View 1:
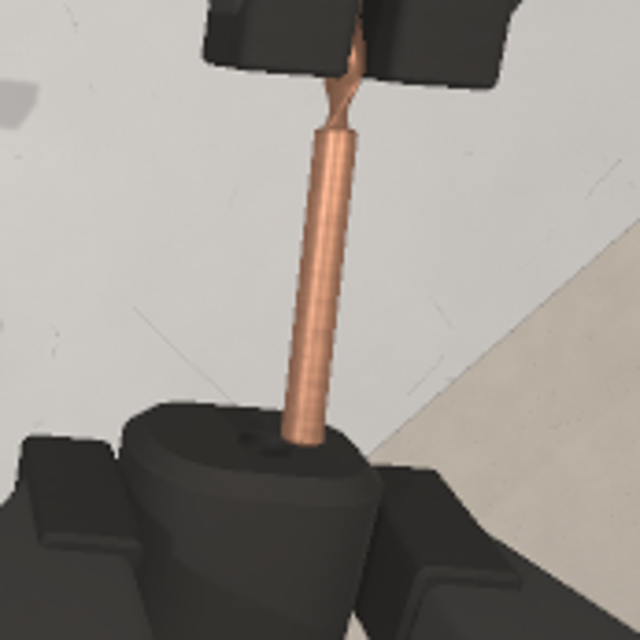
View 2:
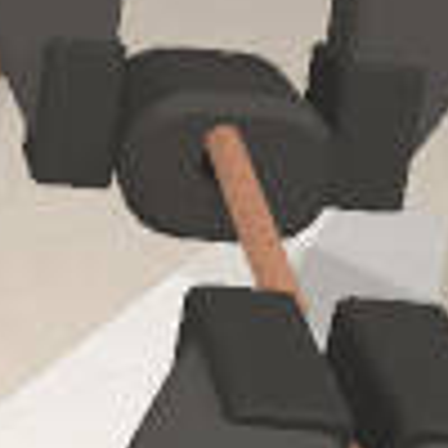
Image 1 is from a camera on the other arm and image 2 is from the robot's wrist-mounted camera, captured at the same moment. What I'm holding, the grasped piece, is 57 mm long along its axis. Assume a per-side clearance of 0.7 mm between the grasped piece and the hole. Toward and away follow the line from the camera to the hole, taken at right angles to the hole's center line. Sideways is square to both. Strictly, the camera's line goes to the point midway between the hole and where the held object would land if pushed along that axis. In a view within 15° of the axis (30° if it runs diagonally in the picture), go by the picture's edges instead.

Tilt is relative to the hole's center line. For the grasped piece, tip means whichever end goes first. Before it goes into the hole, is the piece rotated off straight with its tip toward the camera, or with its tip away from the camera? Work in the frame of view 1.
It's rotated with its tip toward the camera.

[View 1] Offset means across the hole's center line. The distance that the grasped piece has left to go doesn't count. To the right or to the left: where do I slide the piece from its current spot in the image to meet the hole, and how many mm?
To the left, 3 mm

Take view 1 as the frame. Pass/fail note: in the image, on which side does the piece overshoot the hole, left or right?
Right

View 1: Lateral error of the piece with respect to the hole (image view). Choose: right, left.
Right

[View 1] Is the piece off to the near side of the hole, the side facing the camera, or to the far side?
near

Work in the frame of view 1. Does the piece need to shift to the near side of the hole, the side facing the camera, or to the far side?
far

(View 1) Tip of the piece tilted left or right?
Right

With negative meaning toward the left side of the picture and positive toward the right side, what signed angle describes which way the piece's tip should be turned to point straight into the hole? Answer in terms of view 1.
-5°

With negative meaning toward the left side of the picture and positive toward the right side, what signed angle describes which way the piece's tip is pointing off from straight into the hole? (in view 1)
+5°
